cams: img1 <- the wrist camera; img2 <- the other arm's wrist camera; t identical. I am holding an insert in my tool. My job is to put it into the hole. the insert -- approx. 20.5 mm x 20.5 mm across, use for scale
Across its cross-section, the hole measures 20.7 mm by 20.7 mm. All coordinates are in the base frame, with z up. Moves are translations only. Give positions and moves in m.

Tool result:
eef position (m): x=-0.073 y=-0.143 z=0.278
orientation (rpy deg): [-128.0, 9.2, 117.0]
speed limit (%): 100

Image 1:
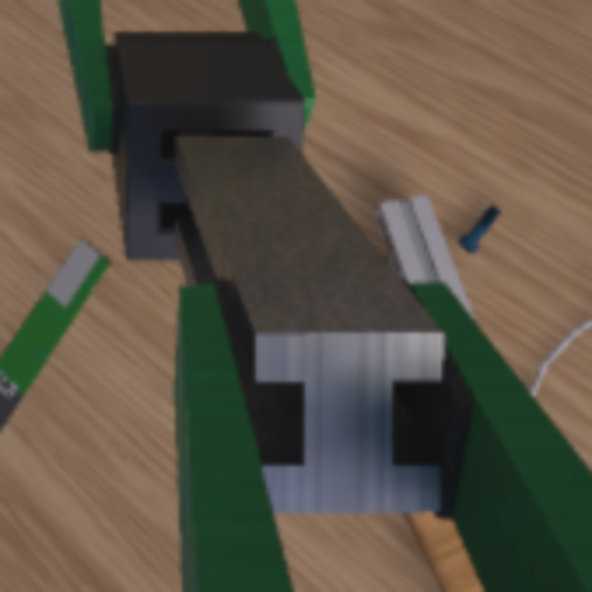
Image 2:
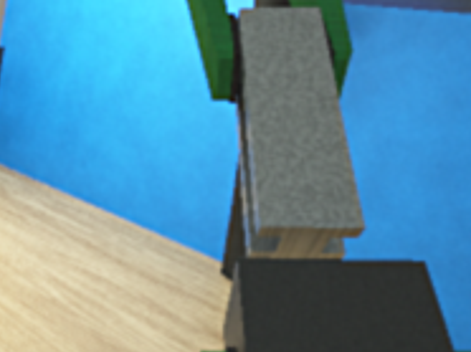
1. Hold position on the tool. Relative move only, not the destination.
x=0.000 y=0.000 z=0.000
